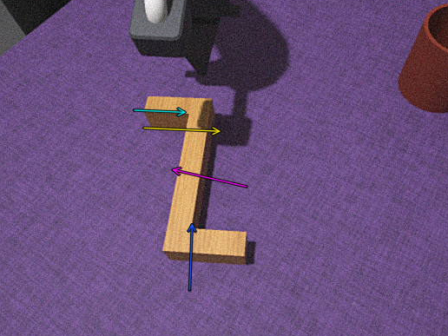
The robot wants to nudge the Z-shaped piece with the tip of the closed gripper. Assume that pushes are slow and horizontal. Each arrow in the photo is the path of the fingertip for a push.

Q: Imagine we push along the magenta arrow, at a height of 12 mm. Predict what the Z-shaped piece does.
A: It slides along with almost no turn.
